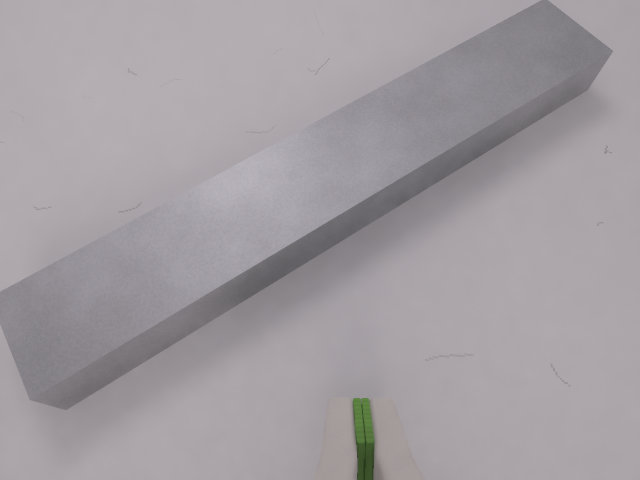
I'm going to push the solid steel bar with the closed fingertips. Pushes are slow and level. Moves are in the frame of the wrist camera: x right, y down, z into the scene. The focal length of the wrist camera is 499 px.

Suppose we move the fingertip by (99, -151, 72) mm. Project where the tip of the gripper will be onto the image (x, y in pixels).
(559, 37)

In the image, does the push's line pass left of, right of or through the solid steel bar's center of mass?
Right of it

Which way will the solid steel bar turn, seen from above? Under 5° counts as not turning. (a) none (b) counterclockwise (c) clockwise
b
